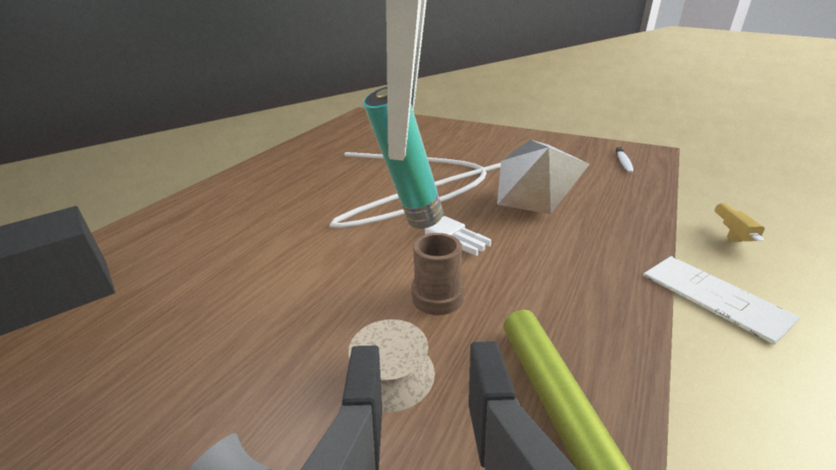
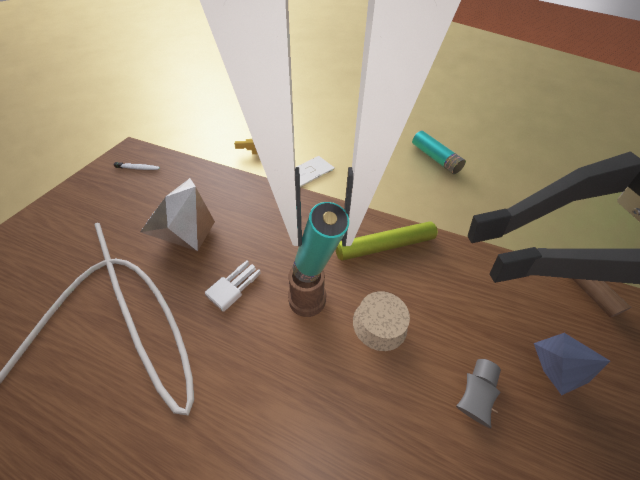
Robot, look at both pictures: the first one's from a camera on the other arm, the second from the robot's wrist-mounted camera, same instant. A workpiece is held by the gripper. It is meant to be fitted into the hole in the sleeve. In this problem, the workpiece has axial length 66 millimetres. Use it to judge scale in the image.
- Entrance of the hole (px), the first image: (437, 245)
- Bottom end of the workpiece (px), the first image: (425, 216)
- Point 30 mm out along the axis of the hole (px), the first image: (437, 193)
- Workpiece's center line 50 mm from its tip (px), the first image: (395, 128)
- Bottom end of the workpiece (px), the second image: (306, 268)
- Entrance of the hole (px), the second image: (306, 275)
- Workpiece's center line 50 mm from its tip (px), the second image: (322, 233)
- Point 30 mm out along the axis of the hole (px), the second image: (305, 249)
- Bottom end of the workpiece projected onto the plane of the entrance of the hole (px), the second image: (307, 282)
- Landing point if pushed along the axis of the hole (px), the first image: (426, 245)

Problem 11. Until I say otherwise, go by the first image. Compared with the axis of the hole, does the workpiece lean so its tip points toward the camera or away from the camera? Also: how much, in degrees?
Away, 9.5 degrees

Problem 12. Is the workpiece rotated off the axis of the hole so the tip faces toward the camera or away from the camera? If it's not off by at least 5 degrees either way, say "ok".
Away

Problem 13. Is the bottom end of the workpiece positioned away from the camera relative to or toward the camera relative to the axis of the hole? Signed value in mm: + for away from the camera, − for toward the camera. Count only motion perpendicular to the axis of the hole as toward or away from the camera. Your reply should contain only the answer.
0

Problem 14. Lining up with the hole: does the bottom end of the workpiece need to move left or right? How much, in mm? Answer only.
Right, 6 mm

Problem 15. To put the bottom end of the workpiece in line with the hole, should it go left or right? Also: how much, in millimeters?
Right, 6 mm

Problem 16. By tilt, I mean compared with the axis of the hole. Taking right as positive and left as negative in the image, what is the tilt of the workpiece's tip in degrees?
13.6°

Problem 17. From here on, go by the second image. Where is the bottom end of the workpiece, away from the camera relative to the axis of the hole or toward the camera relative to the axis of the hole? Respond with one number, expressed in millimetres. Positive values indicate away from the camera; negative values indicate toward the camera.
-6
